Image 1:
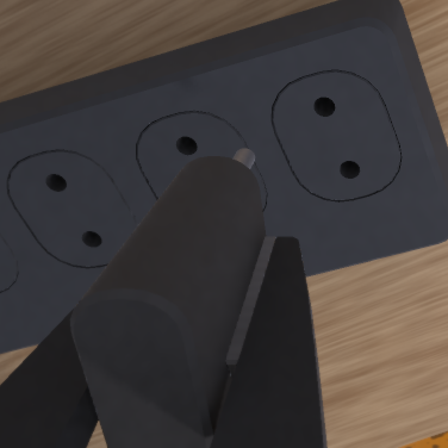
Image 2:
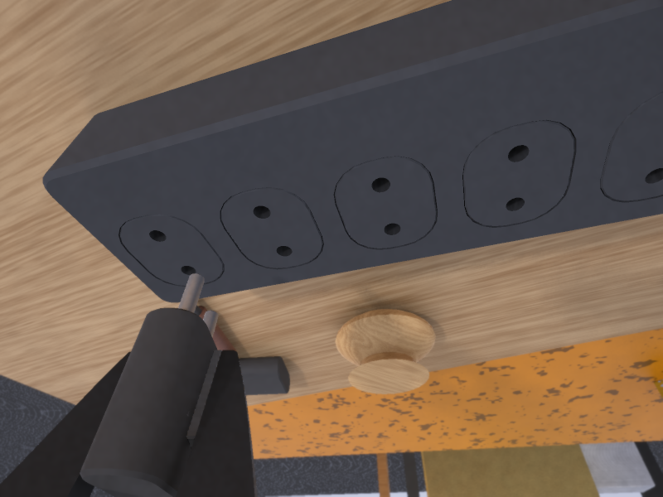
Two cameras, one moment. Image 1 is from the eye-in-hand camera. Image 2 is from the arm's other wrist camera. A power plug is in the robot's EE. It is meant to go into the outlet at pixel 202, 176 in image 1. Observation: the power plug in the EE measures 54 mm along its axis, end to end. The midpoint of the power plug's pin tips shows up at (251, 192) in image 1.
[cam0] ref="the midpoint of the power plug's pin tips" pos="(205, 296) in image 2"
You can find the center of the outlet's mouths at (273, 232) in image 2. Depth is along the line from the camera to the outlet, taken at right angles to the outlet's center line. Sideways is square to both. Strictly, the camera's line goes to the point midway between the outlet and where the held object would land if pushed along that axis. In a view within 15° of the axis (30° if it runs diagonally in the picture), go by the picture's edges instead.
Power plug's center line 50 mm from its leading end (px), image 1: (157, 380)
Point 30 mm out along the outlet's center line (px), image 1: (149, 247)
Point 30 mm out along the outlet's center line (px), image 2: (262, 308)
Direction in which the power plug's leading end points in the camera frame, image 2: [0.03, -0.73, 0.68]
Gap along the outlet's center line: 20.5 mm
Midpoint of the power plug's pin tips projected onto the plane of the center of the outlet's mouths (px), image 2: (218, 248)
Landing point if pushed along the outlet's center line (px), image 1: (274, 150)

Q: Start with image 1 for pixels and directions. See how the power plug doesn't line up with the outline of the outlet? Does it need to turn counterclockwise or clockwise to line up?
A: counterclockwise

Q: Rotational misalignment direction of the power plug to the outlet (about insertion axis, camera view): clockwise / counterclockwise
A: clockwise

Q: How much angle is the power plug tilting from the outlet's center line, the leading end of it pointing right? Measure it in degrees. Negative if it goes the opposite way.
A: -1

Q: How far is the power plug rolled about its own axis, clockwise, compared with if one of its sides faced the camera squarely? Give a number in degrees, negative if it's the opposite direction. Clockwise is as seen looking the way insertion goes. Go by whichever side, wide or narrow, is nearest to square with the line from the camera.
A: -29

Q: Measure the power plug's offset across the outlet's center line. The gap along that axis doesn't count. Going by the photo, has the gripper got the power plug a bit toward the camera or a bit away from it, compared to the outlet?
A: A bit toward the camera, 17.8 mm.

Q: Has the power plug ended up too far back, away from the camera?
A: No
